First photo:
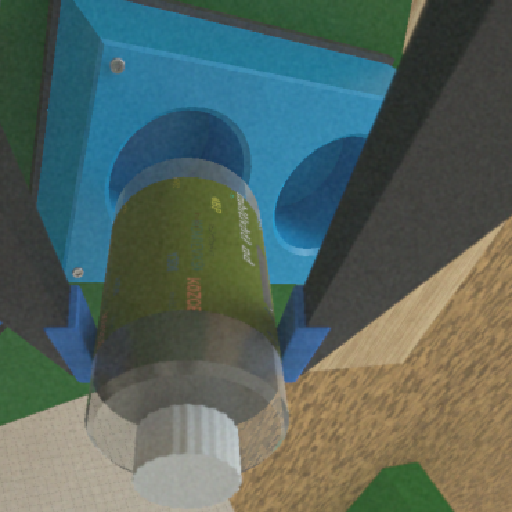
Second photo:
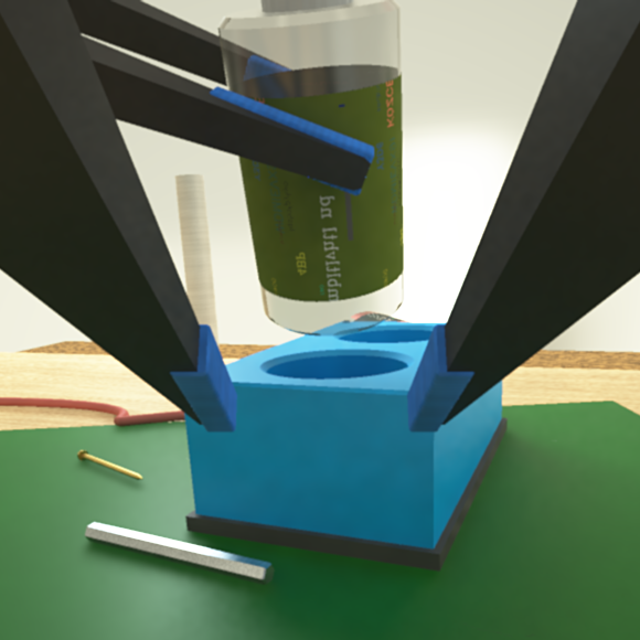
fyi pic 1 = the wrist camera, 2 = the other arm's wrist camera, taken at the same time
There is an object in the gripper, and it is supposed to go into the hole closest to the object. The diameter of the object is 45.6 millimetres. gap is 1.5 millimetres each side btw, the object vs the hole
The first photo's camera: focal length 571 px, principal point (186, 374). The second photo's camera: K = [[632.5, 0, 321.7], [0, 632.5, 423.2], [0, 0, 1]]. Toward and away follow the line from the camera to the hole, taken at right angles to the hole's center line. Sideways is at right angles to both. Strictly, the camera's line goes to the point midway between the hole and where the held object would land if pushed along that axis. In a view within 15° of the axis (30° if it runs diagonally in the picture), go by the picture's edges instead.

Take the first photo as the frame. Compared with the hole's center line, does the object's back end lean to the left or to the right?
Left

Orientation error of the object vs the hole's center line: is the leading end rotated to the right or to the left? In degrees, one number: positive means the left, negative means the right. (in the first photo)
-17.7

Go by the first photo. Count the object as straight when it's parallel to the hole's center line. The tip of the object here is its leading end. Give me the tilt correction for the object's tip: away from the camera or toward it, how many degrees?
Toward the camera, 10.6°

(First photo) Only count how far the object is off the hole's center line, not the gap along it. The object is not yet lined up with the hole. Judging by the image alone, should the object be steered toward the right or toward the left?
Toward the right

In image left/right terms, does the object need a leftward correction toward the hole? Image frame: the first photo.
No

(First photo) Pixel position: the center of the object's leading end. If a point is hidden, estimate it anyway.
(186, 222)

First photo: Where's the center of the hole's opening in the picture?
(180, 185)

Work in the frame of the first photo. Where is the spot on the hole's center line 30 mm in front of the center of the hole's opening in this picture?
(214, 236)

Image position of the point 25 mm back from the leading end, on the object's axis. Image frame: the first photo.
(186, 273)

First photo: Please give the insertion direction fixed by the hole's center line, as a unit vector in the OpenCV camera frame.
[-0.35, -0.72, 0.60]

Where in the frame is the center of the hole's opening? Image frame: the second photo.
(336, 362)

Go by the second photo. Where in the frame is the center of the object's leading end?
(334, 304)

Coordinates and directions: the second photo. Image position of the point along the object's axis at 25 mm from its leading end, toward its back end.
(327, 228)

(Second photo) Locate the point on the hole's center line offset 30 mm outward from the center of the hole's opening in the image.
(333, 272)

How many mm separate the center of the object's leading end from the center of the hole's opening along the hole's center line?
20.1 mm

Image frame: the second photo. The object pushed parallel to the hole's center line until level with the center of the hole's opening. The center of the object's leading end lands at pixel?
(336, 365)

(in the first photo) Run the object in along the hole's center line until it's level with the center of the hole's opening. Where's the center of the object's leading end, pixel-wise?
(165, 189)

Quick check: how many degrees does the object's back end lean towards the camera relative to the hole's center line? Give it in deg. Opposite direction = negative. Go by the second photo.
20.4

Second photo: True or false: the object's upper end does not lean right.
true

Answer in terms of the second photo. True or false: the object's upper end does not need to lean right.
false
